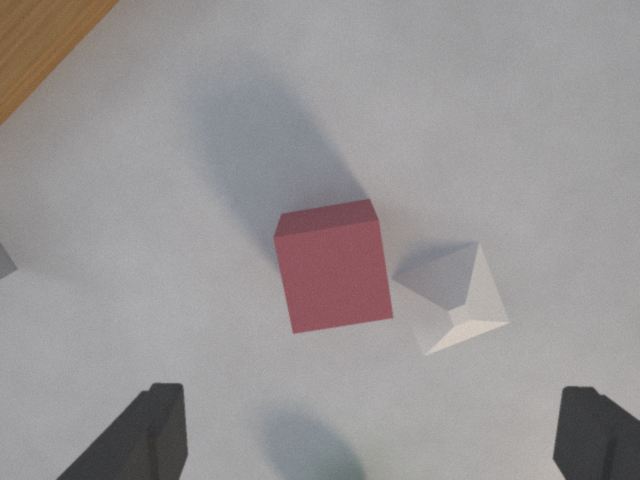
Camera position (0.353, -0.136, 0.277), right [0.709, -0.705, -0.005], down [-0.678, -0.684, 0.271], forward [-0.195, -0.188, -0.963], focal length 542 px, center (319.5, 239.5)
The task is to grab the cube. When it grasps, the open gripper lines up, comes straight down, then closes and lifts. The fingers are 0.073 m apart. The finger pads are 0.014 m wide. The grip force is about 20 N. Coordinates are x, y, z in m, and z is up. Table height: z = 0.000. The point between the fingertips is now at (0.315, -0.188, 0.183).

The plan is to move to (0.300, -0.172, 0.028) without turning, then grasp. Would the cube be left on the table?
Yes
